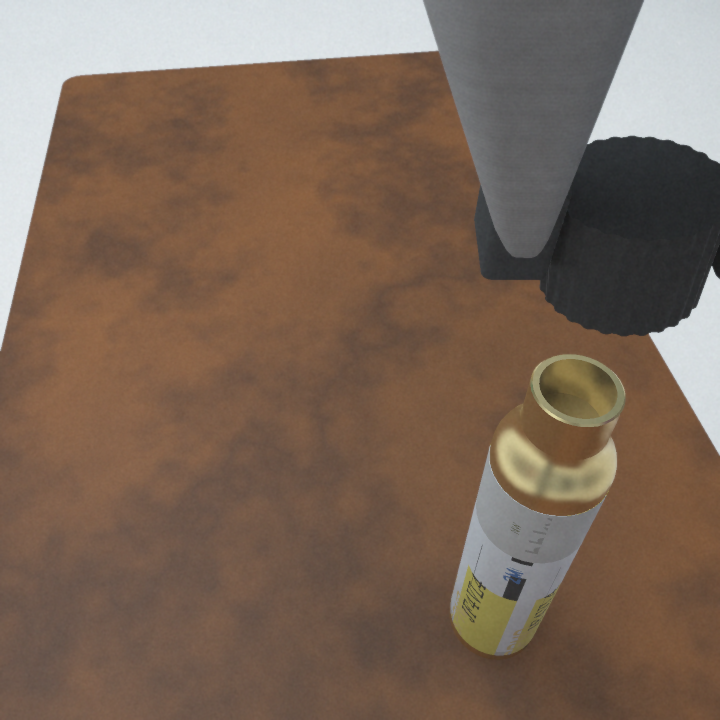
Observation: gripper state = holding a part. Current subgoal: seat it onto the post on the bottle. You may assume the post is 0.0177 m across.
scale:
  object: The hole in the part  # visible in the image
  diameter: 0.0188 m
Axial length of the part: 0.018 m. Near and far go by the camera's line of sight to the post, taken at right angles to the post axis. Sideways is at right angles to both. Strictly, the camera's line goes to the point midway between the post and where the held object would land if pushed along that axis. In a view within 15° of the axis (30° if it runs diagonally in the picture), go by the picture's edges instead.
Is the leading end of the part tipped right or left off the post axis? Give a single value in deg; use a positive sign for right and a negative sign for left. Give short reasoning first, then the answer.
Leading end at (617, 279)
10 mm back along its center line: (629, 230)
If it were straight, that would be at (636, 229)
The difference has a component of 6.4 px left
At about 7.03 px/mm, that's 6.4 / 7.03 = 0.9 mm
Its back end leans asin(0.9 / 10) = 5° that way, so its leading end points right
Answer: 5
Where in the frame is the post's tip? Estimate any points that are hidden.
(578, 387)
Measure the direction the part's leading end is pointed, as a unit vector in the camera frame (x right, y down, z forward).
[0.09, 0.66, 0.75]
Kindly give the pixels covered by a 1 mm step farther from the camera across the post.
3.9
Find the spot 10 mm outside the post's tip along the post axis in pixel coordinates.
(591, 352)
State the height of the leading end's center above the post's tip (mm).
27.4
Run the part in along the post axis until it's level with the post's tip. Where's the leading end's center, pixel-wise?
(576, 387)
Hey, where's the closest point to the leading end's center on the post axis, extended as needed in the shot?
(618, 279)
